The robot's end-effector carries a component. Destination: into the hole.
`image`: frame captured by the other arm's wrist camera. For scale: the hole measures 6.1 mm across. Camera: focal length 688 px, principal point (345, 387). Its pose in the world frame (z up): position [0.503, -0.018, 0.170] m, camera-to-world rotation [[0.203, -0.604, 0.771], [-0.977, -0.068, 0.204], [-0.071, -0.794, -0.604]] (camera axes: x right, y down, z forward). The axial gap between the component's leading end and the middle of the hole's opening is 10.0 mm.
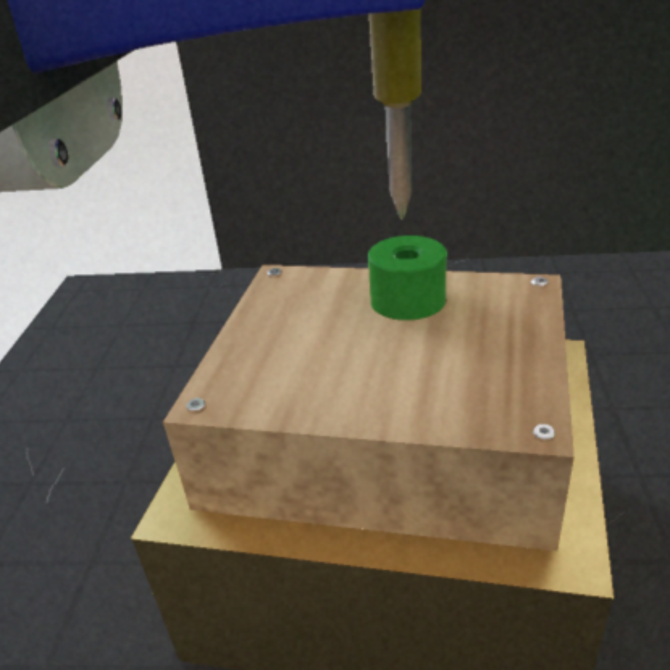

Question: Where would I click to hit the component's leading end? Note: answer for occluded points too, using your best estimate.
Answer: (402, 218)
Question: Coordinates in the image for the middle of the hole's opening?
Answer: (407, 252)
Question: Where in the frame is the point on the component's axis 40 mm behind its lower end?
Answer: (395, 45)
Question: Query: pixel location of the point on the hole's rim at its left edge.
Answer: (394, 252)
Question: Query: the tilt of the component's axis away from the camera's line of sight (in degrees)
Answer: 55°
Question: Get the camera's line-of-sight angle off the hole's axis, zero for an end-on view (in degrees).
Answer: 64°
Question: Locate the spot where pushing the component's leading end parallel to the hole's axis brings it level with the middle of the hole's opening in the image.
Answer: (403, 257)
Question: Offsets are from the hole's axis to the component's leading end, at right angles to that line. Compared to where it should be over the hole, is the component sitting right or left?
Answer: left
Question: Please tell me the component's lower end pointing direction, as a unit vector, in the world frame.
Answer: [0.19, 0.02, -0.98]
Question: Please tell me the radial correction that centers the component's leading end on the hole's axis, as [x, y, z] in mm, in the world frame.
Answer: [2.8, -0.6, 0.0]
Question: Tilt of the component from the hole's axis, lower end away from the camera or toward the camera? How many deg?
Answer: away, 11°
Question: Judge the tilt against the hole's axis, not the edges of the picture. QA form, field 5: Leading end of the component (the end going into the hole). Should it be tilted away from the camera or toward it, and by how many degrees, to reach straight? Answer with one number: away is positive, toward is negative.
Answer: -11°
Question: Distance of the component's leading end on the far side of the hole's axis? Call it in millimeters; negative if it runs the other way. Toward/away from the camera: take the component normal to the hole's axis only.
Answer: -2.7
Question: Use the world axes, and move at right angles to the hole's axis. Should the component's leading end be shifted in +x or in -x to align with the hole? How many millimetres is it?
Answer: +x, 2.8 mm
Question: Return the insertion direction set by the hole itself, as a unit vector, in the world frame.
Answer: [0.00, 0.00, -1.00]
